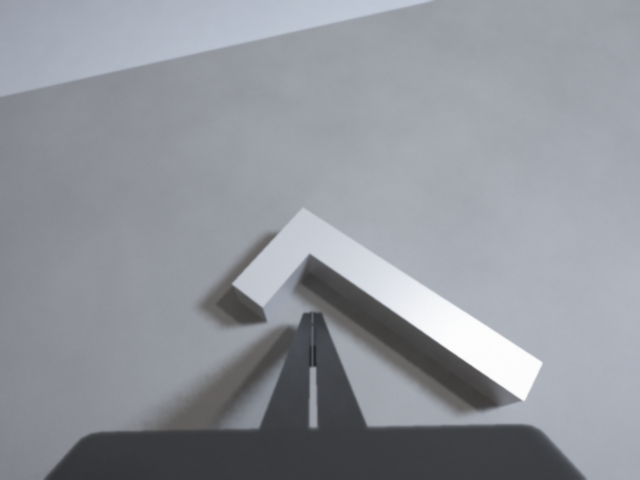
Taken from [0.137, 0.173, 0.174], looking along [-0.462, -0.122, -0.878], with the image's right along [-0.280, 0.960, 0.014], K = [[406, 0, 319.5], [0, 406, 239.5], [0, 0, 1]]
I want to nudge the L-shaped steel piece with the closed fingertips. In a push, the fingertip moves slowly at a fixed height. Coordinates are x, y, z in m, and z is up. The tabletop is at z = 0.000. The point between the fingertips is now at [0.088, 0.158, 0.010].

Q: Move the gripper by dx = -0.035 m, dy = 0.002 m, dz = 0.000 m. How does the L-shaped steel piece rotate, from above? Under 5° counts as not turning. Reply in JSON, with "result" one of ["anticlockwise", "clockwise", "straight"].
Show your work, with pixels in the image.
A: The push goes from [312, 320] to [339, 249].
In the image, it goes mostly up.
The center of mass is at [369, 296].
The push's line passes left of the center of mass.
Pushing up, left of the center of mass, turns it clockwise.
Answer: {"result": "clockwise"}
